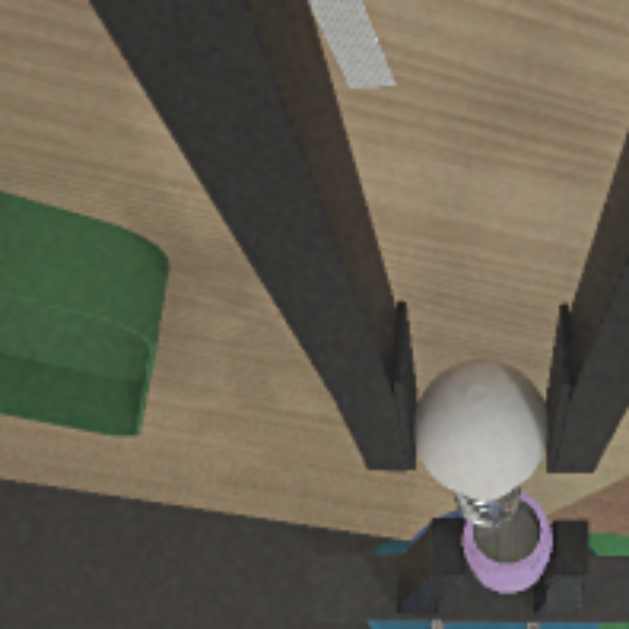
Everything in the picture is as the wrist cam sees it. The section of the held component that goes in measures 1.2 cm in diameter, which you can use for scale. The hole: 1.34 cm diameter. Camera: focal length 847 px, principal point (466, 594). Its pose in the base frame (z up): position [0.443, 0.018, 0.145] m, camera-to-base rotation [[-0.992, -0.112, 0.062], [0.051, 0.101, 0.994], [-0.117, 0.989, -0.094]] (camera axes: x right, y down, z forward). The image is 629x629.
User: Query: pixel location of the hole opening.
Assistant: (506, 530)
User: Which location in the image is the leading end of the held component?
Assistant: (488, 497)
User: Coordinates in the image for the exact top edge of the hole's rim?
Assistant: (506, 496)
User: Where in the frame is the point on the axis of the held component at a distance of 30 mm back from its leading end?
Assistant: (479, 411)
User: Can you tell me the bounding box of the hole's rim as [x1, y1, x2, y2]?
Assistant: [473, 496, 540, 563]
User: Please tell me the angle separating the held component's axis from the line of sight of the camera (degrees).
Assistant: 24.8°
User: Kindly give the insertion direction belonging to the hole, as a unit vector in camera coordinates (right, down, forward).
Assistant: [0.05, 0.07, 1.00]
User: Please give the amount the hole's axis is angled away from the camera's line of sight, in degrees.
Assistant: 8.5°
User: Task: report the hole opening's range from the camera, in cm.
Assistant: 16.7 cm
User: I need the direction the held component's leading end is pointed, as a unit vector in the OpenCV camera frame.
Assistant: [0.06, 0.31, 0.95]
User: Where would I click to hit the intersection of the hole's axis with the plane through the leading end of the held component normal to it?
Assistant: (506, 518)
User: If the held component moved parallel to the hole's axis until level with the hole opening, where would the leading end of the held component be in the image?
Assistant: (490, 511)
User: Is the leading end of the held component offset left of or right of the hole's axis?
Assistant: left
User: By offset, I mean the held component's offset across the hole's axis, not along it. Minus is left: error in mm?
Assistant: -3.3 mm
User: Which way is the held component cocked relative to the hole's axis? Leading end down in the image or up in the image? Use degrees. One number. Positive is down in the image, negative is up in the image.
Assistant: 14.0
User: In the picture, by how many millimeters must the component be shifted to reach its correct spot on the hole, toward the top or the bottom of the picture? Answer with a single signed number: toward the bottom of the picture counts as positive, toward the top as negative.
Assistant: +3.8 mm
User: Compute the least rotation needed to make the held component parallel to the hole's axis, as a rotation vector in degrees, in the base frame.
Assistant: [-14, 0, -2]
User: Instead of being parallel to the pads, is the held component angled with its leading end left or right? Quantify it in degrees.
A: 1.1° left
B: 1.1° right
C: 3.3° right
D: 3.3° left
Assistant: C
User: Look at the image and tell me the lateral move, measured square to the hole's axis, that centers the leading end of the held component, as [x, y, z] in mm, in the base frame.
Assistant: [-3.7, 0.1, 3.4]
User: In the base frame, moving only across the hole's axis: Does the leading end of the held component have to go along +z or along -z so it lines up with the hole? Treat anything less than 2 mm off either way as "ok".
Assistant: +z
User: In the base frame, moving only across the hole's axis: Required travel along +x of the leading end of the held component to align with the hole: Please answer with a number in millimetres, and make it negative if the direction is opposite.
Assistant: -3.7
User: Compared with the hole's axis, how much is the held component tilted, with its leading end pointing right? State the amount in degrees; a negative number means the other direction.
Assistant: 0.7
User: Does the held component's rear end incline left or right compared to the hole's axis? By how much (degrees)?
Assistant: left, 0.7°
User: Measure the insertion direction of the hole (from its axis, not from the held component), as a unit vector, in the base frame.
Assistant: [0.00, 1.00, -0.03]
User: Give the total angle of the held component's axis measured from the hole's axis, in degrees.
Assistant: 14.1°
